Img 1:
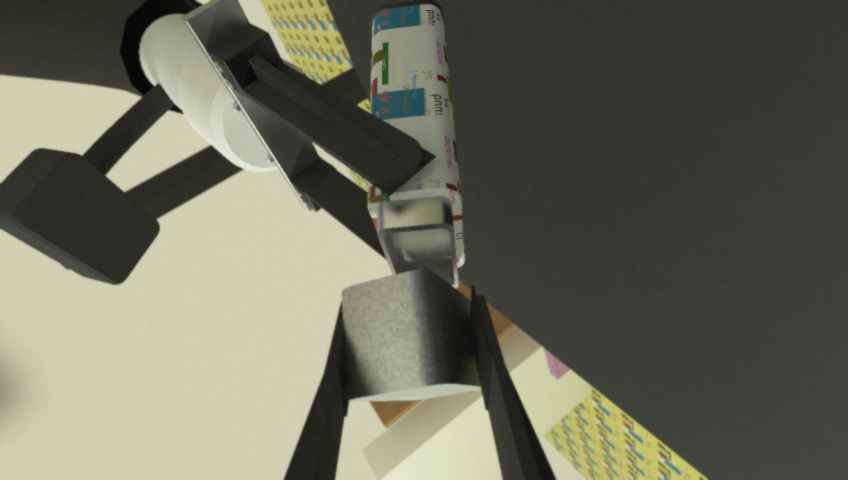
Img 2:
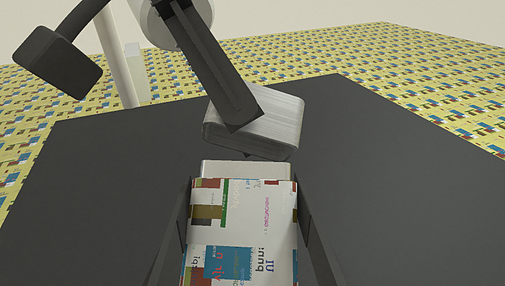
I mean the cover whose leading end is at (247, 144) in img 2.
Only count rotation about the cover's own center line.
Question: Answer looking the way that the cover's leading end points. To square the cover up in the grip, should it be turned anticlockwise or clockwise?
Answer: Clockwise
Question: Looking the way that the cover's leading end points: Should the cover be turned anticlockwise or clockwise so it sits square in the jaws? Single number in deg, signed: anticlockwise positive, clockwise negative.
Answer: -22
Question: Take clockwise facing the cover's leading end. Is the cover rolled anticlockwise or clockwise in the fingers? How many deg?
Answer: Clockwise, 22 degrees
